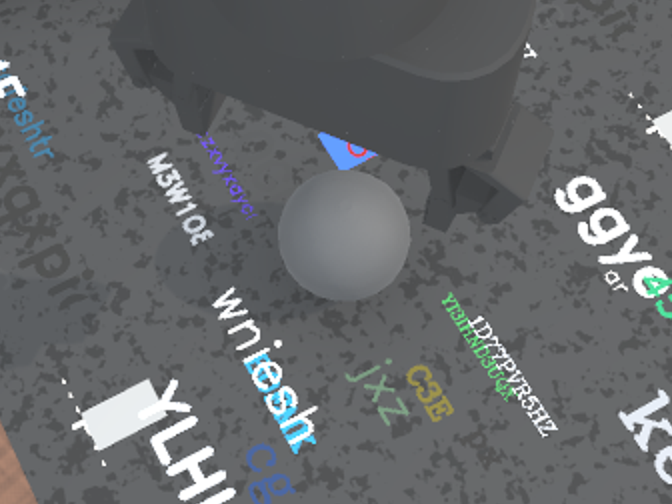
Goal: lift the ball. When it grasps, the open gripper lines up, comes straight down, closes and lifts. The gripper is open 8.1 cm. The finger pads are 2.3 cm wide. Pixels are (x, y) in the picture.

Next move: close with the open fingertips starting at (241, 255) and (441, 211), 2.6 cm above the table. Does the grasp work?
Yes.
